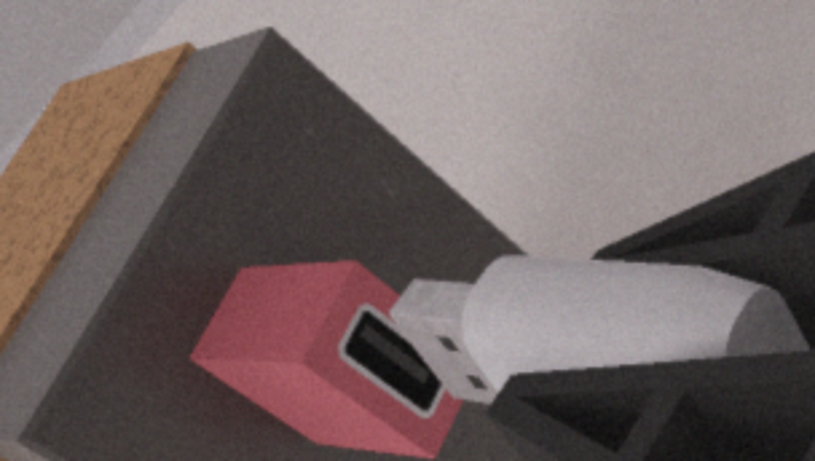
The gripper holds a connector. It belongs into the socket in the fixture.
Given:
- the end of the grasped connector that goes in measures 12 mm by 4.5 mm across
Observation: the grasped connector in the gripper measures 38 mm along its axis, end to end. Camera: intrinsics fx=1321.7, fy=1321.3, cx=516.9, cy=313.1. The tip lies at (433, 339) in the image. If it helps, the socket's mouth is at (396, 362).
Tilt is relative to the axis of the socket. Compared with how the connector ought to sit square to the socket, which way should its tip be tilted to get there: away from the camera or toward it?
Away from the camera
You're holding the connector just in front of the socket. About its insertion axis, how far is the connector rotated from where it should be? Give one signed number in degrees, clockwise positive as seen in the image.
+10.7°
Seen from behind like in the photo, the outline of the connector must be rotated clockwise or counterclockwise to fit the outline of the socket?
counterclockwise
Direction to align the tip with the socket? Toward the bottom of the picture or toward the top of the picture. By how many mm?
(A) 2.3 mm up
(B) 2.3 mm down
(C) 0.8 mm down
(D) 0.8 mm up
B
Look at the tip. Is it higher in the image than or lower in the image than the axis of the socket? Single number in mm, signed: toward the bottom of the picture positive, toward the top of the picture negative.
-2.3
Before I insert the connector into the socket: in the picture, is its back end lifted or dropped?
Dropped
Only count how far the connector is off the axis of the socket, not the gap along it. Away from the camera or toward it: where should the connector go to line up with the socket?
Away from it
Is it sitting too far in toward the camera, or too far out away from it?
Too far in toward the camera
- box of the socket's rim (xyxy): [341, 307, 447, 414]
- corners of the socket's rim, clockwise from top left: (364, 307), (447, 372), (427, 414), (341, 351)
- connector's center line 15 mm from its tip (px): (551, 354)
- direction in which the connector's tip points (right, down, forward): [-0.72, -0.07, 0.69]
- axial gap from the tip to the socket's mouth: 13.3 mm
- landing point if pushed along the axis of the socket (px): (353, 337)
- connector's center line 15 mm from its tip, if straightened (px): (541, 341)
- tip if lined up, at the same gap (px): (478, 365)
